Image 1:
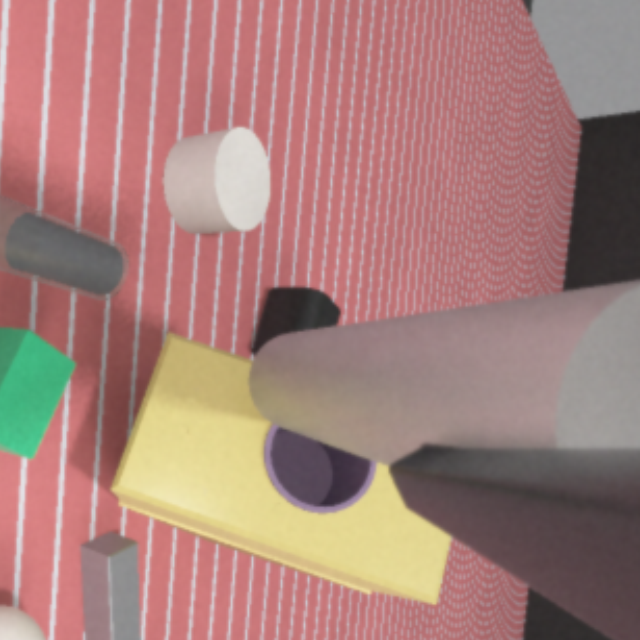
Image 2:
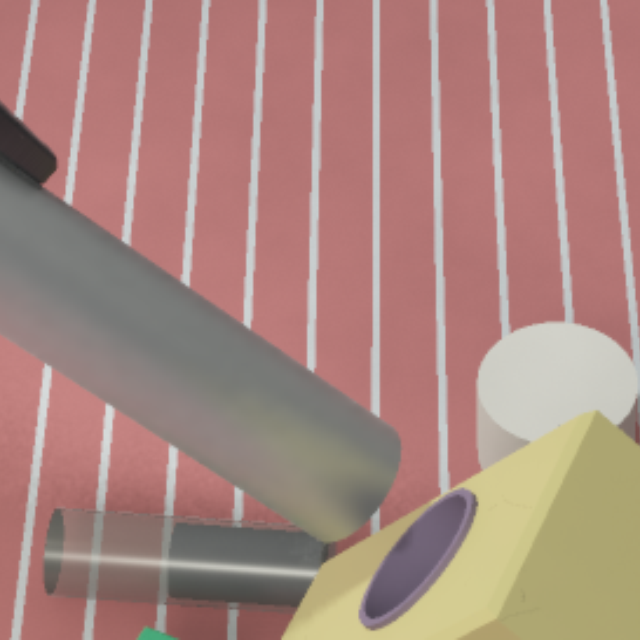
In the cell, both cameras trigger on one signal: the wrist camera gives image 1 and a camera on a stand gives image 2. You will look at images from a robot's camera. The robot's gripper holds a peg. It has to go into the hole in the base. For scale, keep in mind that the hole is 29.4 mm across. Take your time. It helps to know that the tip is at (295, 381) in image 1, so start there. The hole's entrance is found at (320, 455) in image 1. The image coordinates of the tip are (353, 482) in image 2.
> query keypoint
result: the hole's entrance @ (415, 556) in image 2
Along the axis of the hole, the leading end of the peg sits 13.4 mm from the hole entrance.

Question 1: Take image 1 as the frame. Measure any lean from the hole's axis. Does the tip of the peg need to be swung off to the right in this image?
Yes.
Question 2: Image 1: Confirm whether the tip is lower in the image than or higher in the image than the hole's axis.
Higher
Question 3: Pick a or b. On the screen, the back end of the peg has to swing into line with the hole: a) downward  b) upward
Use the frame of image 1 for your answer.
b
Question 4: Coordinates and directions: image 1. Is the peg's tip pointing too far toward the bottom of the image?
No
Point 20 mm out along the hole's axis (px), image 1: (339, 444)
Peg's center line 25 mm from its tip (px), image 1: (328, 384)
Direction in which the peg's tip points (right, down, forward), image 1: [-0.12, -0.03, 0.99]
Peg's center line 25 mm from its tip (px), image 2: (262, 421)
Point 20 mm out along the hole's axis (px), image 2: (337, 492)
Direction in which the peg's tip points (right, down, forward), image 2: [0.68, 0.55, 0.48]
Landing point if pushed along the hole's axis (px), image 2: (404, 523)
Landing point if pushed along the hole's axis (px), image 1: (286, 392)
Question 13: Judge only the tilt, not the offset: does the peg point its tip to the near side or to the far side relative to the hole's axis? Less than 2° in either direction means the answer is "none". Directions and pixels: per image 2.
Far side
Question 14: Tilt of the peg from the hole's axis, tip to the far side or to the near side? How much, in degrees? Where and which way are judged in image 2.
Far side, 17°
